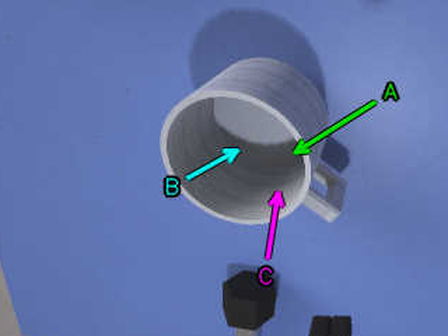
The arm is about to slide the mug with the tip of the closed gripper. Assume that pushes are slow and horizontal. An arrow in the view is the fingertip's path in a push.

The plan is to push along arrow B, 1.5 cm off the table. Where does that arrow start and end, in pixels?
From (188, 177) to (237, 150)

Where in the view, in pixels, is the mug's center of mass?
(266, 139)

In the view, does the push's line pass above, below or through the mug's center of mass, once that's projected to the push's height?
Through it

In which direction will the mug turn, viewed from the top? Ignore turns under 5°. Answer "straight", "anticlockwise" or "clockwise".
straight
